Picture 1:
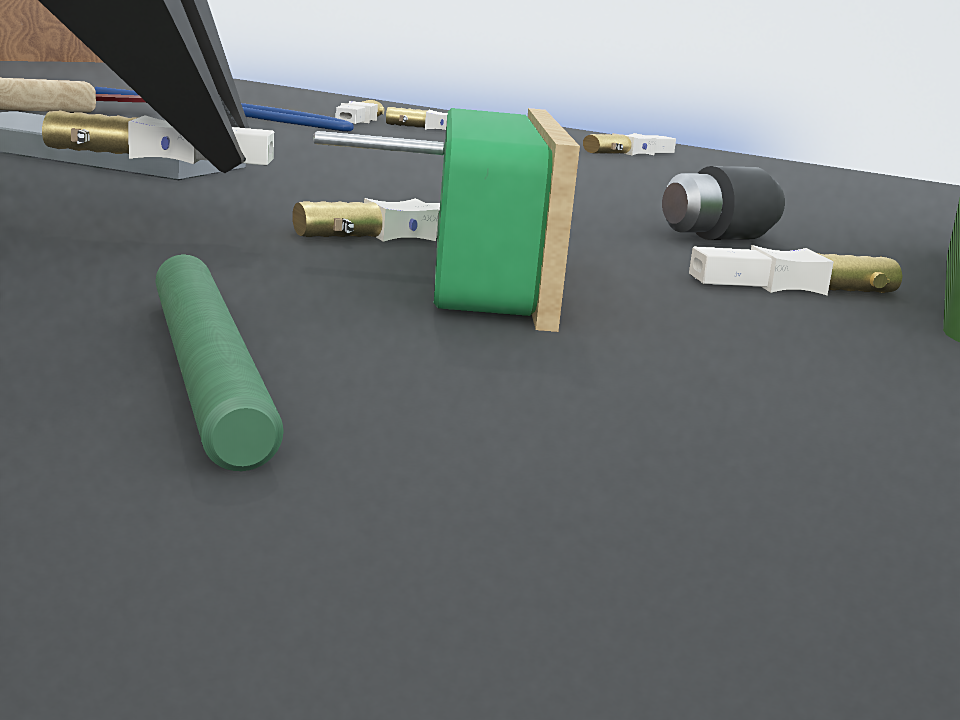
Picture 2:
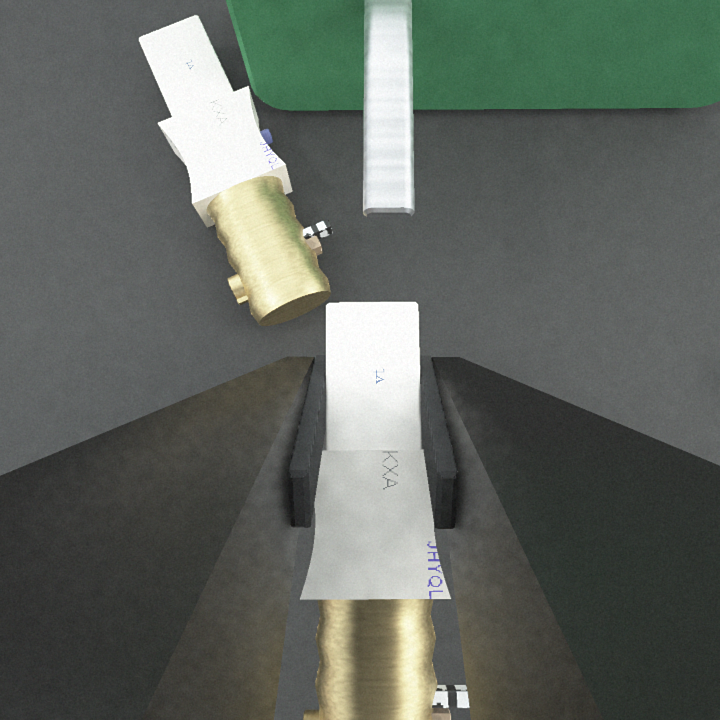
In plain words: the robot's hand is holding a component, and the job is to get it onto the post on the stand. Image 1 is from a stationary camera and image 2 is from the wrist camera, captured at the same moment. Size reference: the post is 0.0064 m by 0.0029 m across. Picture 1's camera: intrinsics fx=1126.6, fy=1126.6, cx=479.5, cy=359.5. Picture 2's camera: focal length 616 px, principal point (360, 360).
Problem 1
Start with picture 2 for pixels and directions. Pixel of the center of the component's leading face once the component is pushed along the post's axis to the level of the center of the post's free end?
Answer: (372, 229)
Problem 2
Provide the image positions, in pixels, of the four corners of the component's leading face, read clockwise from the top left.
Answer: (325, 302), (418, 301), (414, 318), (330, 319)
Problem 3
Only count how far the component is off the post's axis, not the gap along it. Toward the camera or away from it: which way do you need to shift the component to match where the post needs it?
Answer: Toward
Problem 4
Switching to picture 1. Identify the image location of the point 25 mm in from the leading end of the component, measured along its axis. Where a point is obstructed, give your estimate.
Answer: (171, 139)
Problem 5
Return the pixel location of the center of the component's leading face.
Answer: (270, 147)
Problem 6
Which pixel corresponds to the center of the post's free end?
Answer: (314, 137)
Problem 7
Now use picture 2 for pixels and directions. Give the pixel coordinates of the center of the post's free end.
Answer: (388, 215)
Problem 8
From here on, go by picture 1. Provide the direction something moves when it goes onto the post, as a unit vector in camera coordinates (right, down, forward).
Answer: [1.00, 0.08, 0.05]
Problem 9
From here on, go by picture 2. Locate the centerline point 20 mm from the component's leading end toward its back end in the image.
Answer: (373, 471)
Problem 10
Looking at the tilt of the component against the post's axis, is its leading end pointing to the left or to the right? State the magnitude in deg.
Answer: 1 degree left
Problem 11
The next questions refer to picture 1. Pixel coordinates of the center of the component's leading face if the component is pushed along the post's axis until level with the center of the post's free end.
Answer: (314, 151)
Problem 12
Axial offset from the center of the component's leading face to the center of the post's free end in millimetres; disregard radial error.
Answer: 11 mm
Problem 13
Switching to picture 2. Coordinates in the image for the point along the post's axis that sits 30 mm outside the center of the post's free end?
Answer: (389, 460)
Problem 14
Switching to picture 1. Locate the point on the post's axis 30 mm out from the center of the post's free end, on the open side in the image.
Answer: (194, 126)
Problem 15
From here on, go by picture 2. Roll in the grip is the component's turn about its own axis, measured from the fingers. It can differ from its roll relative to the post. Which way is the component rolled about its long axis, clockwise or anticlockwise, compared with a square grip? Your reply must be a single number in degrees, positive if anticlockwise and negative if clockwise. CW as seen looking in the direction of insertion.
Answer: 0
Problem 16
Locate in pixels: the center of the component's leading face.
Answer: (372, 310)
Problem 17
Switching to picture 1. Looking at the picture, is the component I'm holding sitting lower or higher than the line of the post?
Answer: lower
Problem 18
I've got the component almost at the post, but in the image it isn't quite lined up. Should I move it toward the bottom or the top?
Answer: top
